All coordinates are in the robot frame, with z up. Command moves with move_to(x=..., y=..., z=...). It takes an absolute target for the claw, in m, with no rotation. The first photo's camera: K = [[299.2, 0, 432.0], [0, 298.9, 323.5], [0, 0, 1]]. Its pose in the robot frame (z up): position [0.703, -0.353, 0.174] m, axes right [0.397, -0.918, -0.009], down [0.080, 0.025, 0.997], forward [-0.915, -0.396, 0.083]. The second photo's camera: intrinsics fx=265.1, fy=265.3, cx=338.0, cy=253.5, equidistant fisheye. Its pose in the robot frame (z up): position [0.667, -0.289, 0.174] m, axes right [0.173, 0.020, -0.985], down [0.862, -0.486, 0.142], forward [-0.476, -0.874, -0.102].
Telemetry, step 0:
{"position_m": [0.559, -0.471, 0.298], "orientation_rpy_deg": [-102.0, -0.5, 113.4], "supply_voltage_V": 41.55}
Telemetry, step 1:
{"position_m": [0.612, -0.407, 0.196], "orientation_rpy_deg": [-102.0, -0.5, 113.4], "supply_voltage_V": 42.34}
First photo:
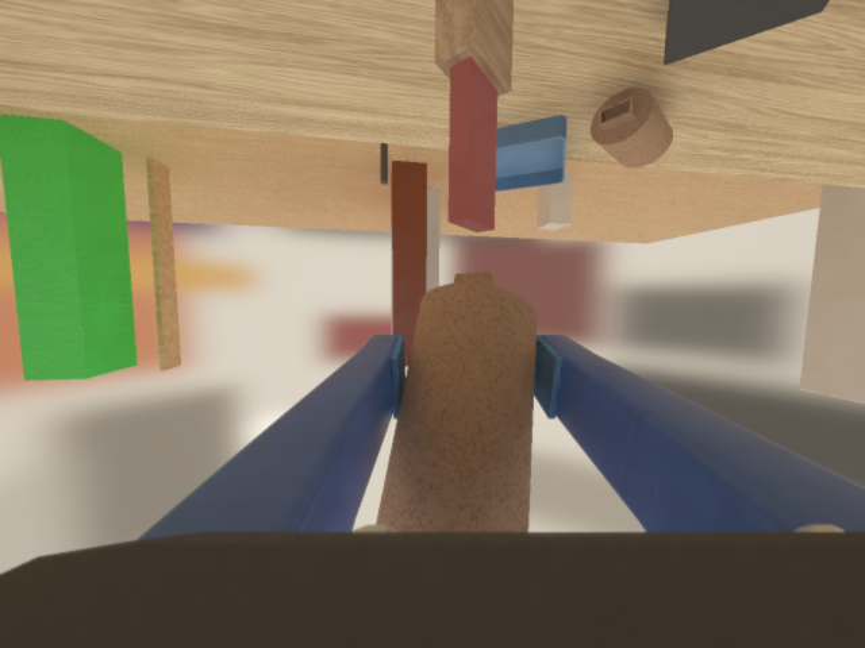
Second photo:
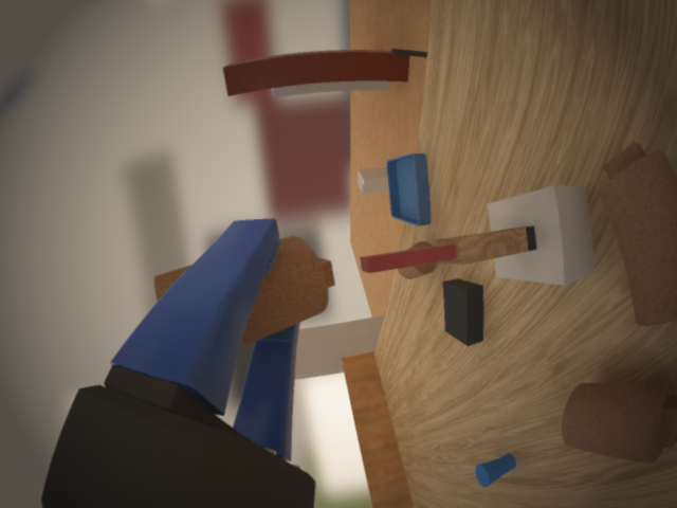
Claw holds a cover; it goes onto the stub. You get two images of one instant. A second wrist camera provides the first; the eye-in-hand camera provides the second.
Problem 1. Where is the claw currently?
[0.612, -0.407, 0.196]
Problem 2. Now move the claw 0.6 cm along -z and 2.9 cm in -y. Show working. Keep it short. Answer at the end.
Now at [0.612, -0.407, 0.196]
Move by [0.000, -0.029, -0.006]
x: 0.612 + 0.000 = 0.612
y: -0.407 - 0.029 = -0.436
z: 0.196 - 0.006 = 0.190
Final answer: move_to(x=0.612, y=-0.436, z=0.190)
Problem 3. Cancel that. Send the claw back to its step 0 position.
move_to(x=0.559, y=-0.471, z=0.298)
